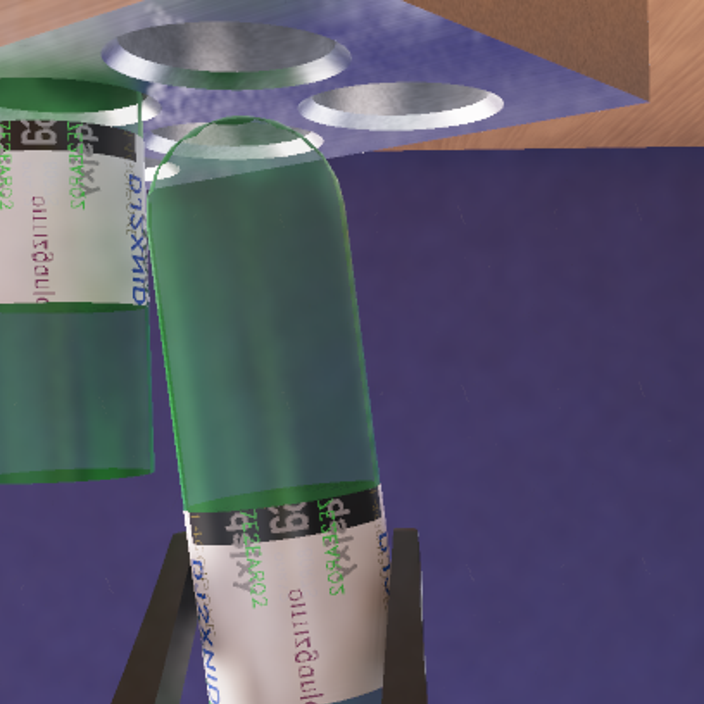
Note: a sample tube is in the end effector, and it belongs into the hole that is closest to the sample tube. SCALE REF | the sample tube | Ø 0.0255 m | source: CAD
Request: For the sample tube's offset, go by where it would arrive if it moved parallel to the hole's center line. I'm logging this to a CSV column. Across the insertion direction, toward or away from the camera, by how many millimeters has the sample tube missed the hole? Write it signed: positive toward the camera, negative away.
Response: -2.4

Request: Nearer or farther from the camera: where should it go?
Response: nearer

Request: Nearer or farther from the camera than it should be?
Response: farther

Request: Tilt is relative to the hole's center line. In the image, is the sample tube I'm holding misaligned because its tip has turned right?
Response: No
